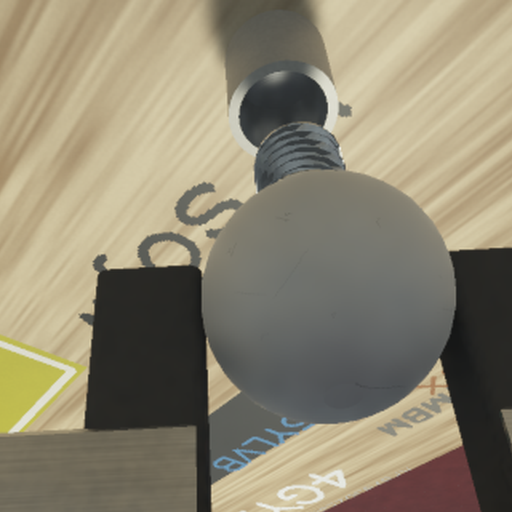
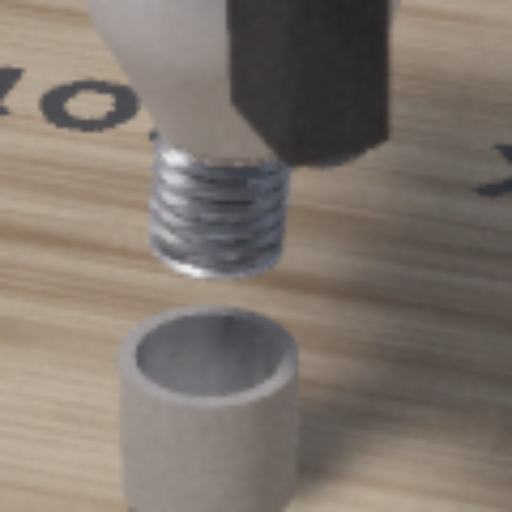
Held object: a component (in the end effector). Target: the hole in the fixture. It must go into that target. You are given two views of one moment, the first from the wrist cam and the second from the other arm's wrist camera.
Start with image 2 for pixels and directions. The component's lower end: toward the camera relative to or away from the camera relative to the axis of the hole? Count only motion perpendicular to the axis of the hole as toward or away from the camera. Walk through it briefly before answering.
Image 2: leading end at [215, 249], hole at [209, 354]
Image 1: leading end at [296, 161], hole at [283, 114]
Let g be the gap along the axis, d the offset away from image 2's camera, and s the offset to the right in image 2
s ≈ 0.6 mm
In image 2 it looks 10.5 mm out along the axis: 0.82 g + 0.57 d = 10.5
In image 1 it looks 1.0 mm across the axis (right is positive): -0.84 d + 0.54 s = 1.0
Solving: g = 13.4 mm, d = -0.8 mm
Answer: toward
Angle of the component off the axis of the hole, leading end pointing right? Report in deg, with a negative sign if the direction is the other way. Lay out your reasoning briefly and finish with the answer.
Leading end at [215, 249]
10 mm back along its center line: [223, 161]
If it were straight, that would be at [214, 162]
The difference has a component of 8.5 px right
At about 10.24 px/mm, that's 8.5 / 10.24 = 0.8 mm
Its tail end leans asin(0.8 / 10) = 5° that way, so its leading end points left
Answer: -5
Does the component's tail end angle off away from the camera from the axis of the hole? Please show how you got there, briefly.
If it were straight, the component would be seen about 58° from end-on
It's seen about 60° from end-on
Its tail end leans 60 - 58 = 2° away from the camera, so its leading end points toward the camera
Answer: yes
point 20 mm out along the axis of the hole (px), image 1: [294, 191]
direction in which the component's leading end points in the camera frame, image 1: [-0.04, -0.77, 0.64]
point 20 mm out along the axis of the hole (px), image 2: [208, 187]
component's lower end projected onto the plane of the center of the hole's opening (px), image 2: [215, 358]
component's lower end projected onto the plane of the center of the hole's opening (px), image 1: [288, 112]
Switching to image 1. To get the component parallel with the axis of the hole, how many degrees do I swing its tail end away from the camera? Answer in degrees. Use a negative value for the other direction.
+5
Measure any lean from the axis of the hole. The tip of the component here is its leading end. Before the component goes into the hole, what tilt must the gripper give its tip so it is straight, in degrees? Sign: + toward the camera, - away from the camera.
+5°
